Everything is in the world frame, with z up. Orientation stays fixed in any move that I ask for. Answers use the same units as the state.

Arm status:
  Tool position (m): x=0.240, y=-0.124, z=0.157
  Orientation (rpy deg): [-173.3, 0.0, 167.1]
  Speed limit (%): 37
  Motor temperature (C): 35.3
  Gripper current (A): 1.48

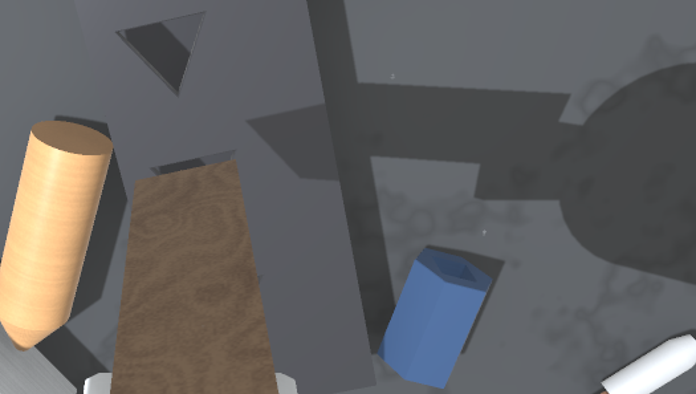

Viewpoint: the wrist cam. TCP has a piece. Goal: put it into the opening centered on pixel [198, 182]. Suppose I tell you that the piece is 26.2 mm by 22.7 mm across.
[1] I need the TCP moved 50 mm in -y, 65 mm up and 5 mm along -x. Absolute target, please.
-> x=0.235, y=-0.174, z=0.222
